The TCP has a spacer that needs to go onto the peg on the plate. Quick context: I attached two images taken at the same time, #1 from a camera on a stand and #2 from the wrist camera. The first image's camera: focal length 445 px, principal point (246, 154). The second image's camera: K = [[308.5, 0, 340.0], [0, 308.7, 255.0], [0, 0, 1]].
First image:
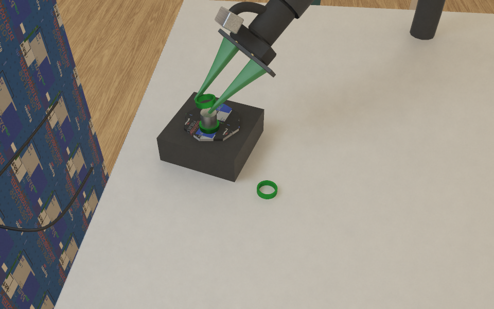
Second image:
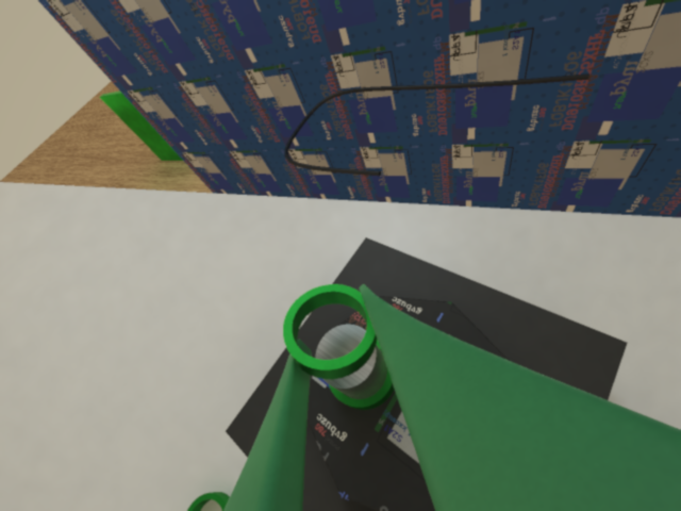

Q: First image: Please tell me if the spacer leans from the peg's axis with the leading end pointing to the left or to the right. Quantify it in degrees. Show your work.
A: Leading end at (206, 103)
10 mm back along its center line: (204, 97)
If it were straight, that would be at (206, 98)
The difference has a component of 1.0 px to the left
At about 0.67 px/mm, that's 1.0 / 0.67 = 1.5 mm
Its tail end leans asin(1.5 / 10) = 9° that way, so its leading end points to the right
Answer: 9° right
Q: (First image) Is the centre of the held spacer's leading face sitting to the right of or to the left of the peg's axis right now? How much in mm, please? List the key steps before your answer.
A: Leading end at (206, 103), peg at (208, 112)
Gap along the axis ≈ 16.8 mm
Pushed straight on, it lands at (206, 112)
Its miss has a component of 1.6 px to the left
Scale that way ≈ 0.65 px/mm
Offset = 1.6 / 0.65 = 2.5 mm
Answer: 2.5 mm left
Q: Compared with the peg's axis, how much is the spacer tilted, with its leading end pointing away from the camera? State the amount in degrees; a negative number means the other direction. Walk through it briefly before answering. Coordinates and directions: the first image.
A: If it were straight, the spacer would be seen about 53° from end-on
It's seen about 63° from end-on
Its tail end leans 63 - 53 = 10° further from the camera, so its leading end points nearer to the camera
Answer: -10
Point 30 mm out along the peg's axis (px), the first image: (207, 96)
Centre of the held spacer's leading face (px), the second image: (332, 334)
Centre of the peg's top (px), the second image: (344, 354)
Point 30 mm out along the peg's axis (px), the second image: (317, 328)
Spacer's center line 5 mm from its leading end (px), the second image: (330, 327)
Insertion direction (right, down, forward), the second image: [0.30, 0.53, 0.79]
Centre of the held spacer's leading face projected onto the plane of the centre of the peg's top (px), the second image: (346, 348)
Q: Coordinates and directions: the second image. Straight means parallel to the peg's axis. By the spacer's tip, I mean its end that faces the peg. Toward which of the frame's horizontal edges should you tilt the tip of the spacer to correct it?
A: Toward the top edge
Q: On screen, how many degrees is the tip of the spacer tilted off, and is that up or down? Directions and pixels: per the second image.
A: 7°, down
